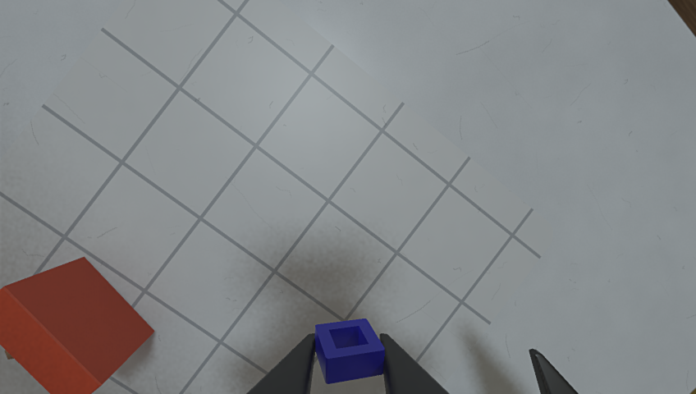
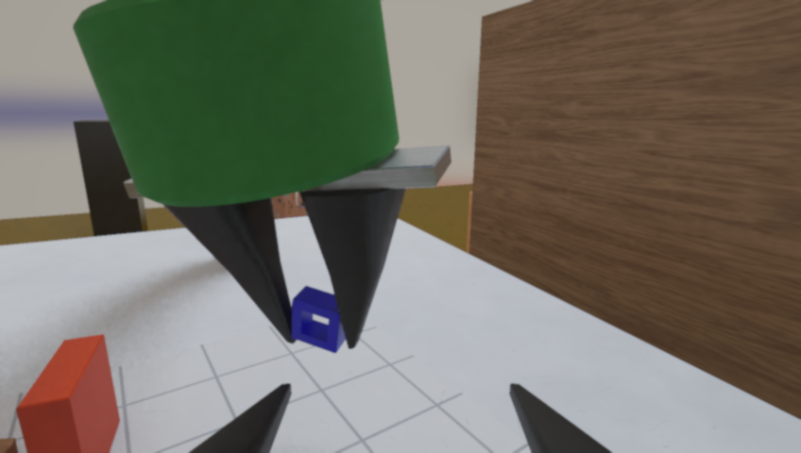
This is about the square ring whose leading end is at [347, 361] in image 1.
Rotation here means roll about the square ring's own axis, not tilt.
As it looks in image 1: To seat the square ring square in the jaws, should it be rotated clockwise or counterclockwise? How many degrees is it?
clockwise, 16°

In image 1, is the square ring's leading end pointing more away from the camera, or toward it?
away
